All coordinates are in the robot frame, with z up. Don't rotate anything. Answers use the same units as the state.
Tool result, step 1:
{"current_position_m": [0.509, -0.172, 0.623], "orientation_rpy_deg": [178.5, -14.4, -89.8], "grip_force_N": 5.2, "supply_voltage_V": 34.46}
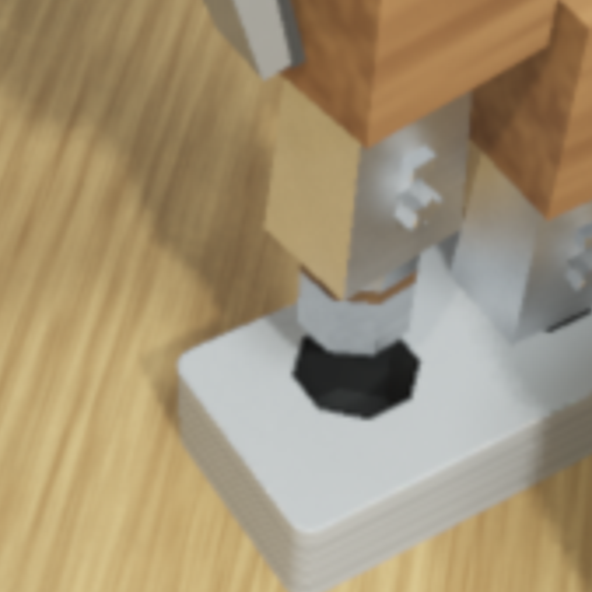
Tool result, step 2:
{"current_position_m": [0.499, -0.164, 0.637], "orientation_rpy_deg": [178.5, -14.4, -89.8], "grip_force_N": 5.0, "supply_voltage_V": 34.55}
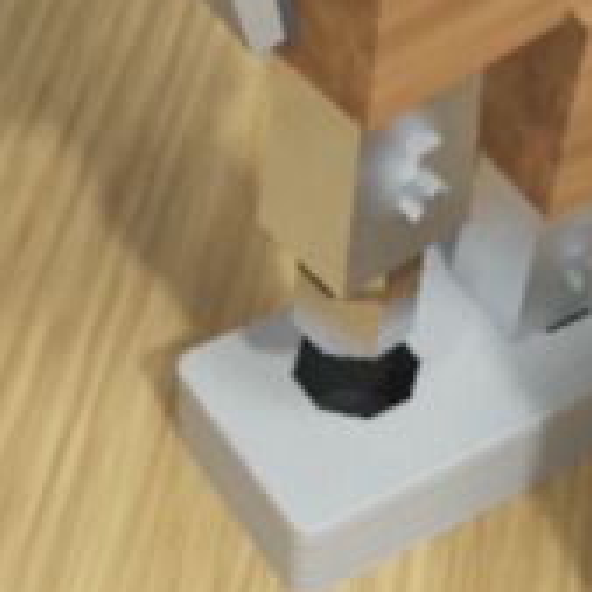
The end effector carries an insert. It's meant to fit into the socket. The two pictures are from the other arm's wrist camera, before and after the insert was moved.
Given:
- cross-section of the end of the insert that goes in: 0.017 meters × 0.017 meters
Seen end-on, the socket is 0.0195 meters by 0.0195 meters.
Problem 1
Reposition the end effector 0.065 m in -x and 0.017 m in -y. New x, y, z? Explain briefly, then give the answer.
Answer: Now at [0.499, -0.164, 0.637]
Move by [-0.065, -0.017, 0.000]
x: 0.499 - 0.065 = 0.434
y: -0.164 - 0.017 = -0.181
z: 0.637 + 0.000 = 0.637
Final answer: [0.434, -0.181, 0.637]
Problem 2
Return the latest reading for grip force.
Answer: 5.0 N
